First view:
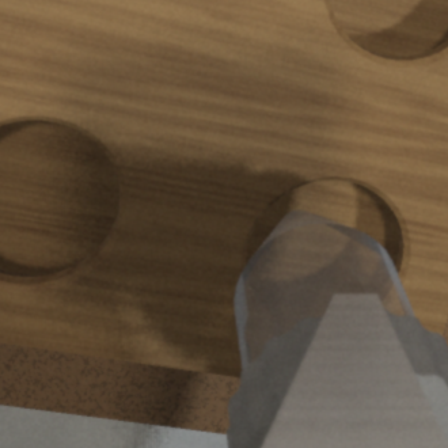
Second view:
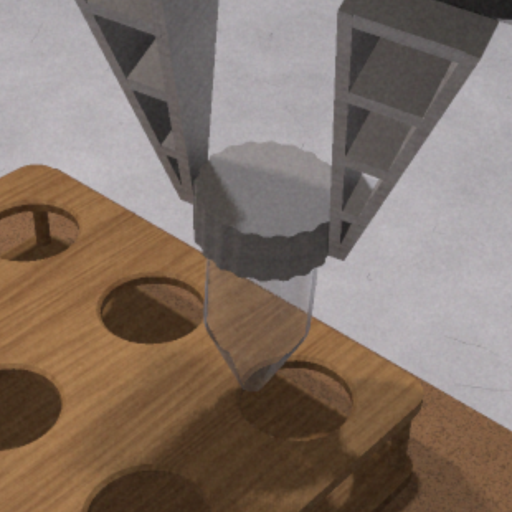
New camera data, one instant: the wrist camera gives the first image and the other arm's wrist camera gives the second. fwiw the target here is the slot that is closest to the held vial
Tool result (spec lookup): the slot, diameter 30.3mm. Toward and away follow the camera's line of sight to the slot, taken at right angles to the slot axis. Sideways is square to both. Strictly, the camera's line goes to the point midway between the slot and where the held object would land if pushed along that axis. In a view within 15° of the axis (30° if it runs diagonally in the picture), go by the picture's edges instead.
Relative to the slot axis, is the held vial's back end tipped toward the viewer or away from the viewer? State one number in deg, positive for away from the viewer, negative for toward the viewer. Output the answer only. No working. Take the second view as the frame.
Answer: -5
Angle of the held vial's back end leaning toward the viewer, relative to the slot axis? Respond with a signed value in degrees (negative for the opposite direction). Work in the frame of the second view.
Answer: 5
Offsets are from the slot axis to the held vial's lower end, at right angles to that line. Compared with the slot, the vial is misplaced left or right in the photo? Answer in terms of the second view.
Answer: Left
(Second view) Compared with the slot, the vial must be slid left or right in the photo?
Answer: Right
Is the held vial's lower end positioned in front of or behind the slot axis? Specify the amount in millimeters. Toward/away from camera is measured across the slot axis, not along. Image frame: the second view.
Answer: In front, 2.2 mm
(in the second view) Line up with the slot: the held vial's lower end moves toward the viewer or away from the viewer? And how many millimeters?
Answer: Away, 2.2 mm
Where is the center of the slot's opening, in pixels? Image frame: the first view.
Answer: (327, 258)
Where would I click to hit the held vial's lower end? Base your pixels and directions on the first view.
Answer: (298, 226)
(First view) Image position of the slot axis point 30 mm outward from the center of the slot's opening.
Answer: (367, 337)
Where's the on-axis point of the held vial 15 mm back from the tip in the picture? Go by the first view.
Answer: (310, 270)
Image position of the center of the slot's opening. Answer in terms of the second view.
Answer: (296, 396)
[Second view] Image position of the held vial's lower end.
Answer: (251, 382)
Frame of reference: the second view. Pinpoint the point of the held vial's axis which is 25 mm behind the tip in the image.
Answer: (257, 315)
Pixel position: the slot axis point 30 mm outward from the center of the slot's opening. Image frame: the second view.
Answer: (300, 310)
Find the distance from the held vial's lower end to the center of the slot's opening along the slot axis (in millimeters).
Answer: 6.9 mm
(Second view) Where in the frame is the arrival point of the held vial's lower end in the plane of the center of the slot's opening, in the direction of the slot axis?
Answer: (251, 400)
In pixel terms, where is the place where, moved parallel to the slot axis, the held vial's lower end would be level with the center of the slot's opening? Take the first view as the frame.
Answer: (291, 211)
